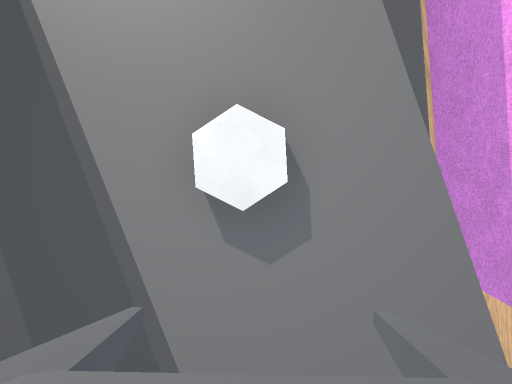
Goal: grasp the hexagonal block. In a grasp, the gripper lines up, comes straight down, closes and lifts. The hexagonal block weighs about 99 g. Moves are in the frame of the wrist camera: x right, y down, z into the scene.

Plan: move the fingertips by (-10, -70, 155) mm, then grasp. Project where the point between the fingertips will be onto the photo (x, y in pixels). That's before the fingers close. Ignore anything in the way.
(244, 158)

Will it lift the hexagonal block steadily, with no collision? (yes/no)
yes
